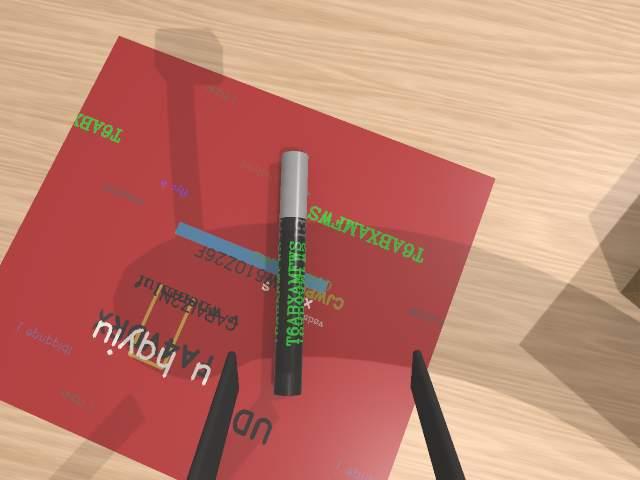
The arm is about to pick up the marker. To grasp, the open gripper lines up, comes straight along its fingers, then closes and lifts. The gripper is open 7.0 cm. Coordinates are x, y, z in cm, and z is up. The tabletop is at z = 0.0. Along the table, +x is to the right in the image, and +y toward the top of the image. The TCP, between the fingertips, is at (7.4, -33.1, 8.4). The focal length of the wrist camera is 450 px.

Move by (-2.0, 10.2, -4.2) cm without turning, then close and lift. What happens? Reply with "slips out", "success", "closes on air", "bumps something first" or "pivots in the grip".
closes on air

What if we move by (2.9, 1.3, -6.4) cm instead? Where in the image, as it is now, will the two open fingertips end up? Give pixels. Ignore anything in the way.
(313, 330) and (441, 329)

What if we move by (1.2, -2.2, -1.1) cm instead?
(270, 420) and (436, 419)

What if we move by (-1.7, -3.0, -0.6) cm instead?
(196, 443) and (369, 442)

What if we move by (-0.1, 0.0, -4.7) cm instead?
(254, 358) and (392, 357)
